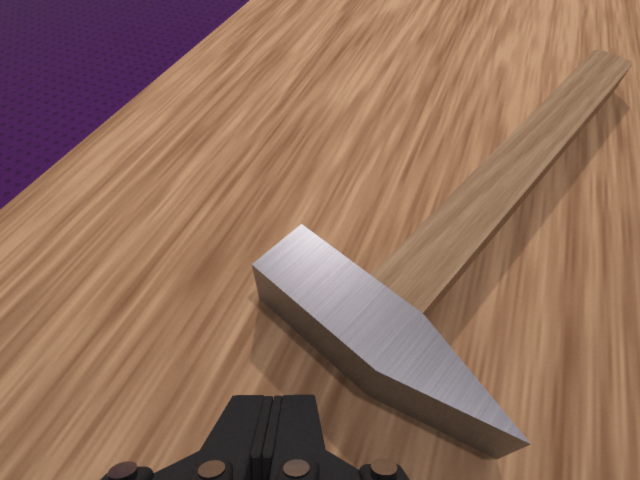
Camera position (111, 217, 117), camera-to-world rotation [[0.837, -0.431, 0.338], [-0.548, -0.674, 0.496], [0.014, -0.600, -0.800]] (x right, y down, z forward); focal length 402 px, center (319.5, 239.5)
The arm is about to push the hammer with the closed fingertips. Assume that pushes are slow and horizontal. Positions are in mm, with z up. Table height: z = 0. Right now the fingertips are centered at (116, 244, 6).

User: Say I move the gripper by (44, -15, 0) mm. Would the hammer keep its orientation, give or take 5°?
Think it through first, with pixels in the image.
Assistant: The push goes from (273, 420) to (439, 377).
In the image, it goes mostly right.
The center of mass is at (387, 296). Projected to the push's height, it's at (385, 302).
The push's line passes below the center of mass.
Pushing right, below the center of mass, turns it counterclockwise.
Answer: No.

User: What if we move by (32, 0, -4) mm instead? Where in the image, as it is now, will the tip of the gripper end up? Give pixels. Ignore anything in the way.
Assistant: (371, 359)

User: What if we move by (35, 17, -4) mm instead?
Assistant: (344, 310)

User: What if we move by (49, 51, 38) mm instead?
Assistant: (325, 126)
